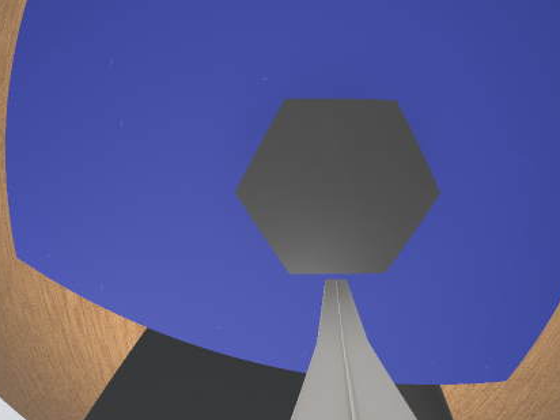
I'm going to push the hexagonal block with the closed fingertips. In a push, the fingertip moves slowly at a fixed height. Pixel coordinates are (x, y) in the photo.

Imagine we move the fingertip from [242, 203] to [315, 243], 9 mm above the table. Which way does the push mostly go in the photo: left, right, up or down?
right

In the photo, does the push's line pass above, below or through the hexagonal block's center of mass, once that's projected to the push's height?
Below it

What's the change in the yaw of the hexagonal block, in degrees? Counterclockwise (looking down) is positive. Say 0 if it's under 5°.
23
